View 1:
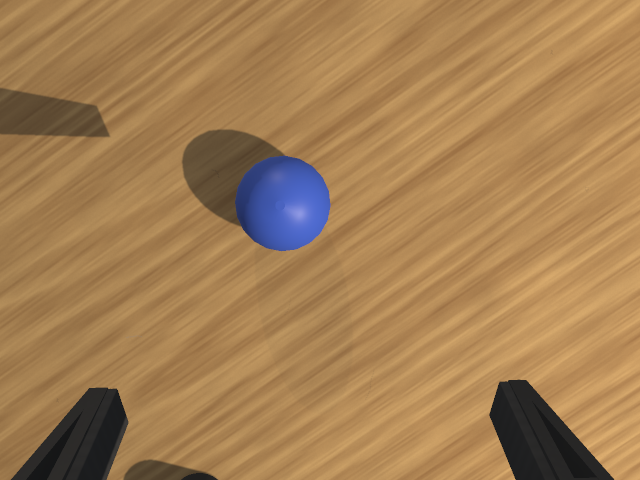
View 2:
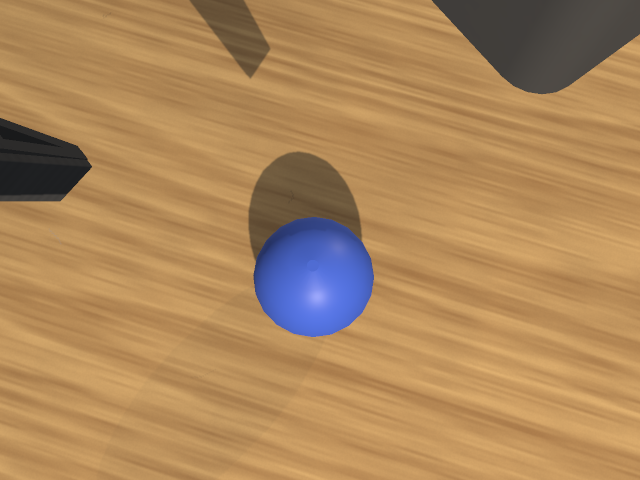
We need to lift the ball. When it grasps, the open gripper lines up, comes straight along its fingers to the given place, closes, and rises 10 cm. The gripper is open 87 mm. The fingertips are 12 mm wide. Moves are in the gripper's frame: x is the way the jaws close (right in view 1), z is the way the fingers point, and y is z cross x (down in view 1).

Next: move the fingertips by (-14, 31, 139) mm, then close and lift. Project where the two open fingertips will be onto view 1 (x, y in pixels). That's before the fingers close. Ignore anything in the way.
(199, 226) and (363, 224)

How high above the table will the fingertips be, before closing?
20 mm

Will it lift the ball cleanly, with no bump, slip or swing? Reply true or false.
true

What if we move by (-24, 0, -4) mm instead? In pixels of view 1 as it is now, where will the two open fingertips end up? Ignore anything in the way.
(12, 420) and (397, 412)

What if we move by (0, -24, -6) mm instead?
(85, 351) and (528, 343)

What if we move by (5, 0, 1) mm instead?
(146, 399) and (511, 392)
